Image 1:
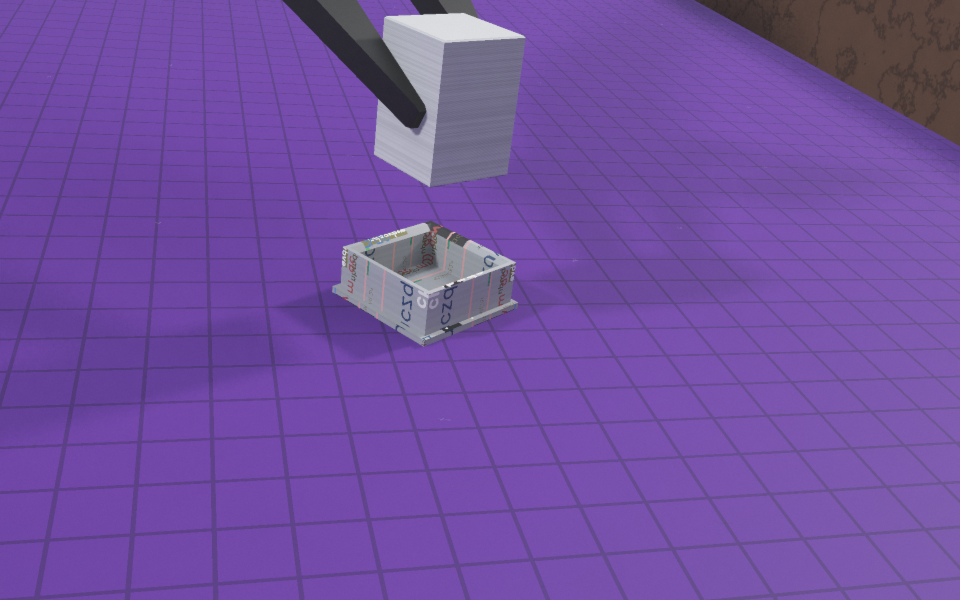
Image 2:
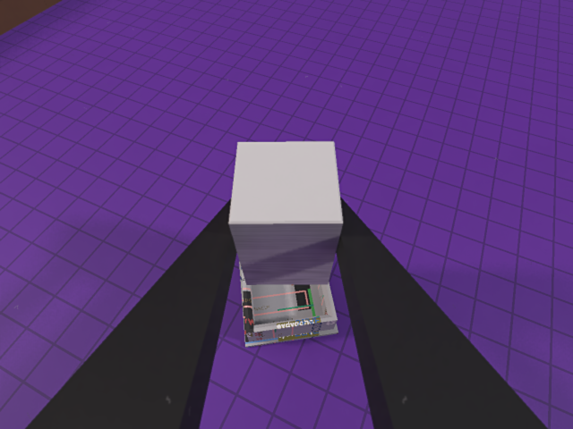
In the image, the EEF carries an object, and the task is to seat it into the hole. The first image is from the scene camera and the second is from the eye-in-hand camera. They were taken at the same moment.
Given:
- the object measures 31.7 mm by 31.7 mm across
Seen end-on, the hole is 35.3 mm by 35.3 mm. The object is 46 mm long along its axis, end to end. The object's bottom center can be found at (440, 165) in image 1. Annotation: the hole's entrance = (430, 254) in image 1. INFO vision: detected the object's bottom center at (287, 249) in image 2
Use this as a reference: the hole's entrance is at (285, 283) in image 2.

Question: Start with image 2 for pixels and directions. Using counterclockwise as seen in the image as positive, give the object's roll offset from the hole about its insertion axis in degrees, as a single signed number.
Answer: -8
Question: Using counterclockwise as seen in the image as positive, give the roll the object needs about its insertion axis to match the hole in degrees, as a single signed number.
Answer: 8
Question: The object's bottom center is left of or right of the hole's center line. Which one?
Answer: right
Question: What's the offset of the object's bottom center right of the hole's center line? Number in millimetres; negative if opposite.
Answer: +1
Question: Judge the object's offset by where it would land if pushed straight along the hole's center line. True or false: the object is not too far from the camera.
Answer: False
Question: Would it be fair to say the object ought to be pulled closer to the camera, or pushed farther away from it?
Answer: pulled
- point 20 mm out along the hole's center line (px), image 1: (435, 201)
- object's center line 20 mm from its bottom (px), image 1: (446, 107)
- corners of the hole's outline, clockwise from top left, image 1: (358, 248), (431, 226), (501, 261), (429, 287)
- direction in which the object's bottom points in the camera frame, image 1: [-0.12, 0.89, 0.44]
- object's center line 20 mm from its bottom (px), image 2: (286, 223)
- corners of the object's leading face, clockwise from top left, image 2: (252, 218), (321, 218), (326, 283), (248, 284)
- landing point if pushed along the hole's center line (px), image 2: (287, 280)
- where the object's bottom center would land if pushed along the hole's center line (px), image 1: (430, 256)
